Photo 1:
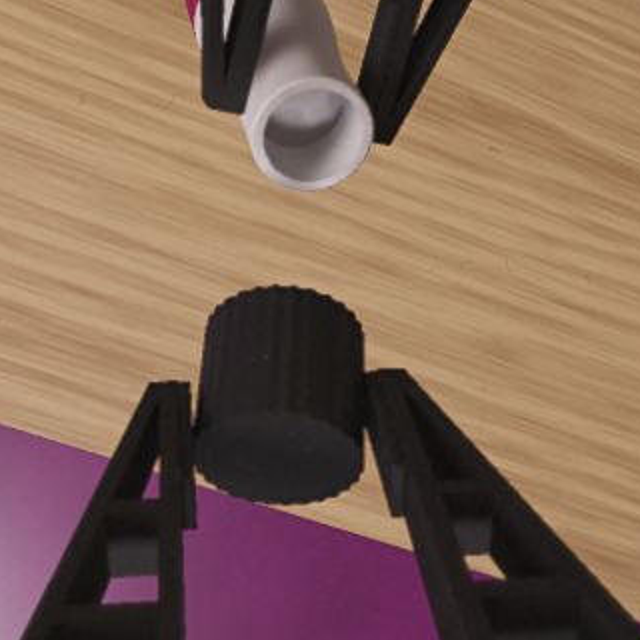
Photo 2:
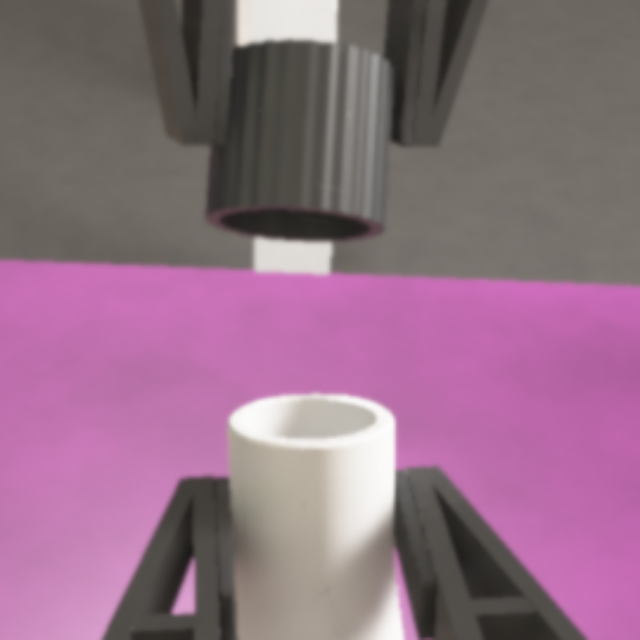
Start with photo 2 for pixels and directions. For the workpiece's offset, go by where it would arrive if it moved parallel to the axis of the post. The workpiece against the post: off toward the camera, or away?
away

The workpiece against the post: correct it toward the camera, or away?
toward the camera

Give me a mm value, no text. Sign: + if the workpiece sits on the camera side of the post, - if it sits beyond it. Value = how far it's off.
-23.8

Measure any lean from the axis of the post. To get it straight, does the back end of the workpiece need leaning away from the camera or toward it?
Toward the camera

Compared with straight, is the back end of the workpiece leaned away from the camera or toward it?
Away from the camera

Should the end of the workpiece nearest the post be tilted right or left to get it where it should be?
right

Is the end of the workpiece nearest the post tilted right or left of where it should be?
left

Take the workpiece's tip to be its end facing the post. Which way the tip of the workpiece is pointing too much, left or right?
It points too much to the left.

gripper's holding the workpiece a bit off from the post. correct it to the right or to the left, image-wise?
to the right

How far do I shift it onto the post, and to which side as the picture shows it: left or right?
1.2 mm to the right
